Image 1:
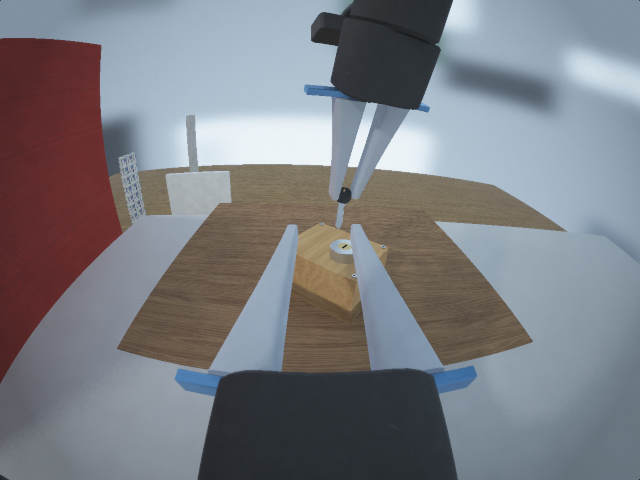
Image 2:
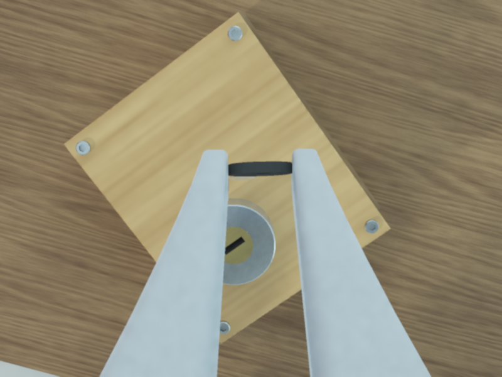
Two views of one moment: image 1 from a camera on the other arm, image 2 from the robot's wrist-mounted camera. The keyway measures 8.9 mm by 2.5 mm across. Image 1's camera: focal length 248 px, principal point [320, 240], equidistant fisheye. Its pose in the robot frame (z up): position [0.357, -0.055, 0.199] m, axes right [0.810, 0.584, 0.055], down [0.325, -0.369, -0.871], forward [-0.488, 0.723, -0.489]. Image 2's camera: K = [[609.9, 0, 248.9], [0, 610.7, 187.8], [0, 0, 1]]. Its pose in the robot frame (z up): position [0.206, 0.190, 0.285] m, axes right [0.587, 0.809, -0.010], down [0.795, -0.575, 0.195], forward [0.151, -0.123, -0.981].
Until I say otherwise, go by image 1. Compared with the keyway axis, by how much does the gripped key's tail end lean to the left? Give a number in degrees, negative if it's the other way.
-3.4
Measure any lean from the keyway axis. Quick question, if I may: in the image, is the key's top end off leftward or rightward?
It is off 3.4° rightward.
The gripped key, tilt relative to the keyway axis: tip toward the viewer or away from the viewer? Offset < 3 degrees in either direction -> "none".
toward
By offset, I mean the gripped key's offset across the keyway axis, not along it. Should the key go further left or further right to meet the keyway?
right
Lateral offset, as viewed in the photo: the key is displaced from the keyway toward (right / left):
Left
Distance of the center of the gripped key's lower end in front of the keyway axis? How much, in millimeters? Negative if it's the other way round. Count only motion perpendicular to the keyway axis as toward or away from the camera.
-25.6
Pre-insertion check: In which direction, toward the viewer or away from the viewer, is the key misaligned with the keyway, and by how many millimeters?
Away from the viewer, 25.6 mm
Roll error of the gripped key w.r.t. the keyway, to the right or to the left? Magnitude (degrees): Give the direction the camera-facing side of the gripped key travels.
35.3 degrees left
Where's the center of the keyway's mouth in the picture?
[344, 246]
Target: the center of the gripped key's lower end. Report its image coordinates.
[338, 228]
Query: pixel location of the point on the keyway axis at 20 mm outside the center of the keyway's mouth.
[346, 229]
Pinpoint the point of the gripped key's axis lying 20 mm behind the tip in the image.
[341, 210]
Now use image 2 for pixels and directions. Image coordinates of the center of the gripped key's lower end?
[240, 177]
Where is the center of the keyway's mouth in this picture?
[233, 245]
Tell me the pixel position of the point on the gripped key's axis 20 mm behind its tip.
[249, 173]
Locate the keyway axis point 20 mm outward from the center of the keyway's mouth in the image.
[231, 262]
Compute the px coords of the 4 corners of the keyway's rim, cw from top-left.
[222, 249], [241, 236], [245, 241], [226, 254]
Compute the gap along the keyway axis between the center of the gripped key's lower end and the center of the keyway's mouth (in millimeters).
7.8
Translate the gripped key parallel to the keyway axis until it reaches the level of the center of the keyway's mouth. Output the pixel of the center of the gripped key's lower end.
[240, 173]
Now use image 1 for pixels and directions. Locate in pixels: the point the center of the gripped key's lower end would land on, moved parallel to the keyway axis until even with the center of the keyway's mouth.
[337, 234]
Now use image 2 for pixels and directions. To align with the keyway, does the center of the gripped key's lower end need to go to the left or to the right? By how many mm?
2.7 mm left
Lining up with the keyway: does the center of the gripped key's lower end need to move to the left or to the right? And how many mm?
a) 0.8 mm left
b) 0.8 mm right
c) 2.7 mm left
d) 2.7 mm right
c
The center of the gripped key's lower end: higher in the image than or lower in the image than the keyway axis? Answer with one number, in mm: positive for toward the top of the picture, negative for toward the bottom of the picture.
27.1
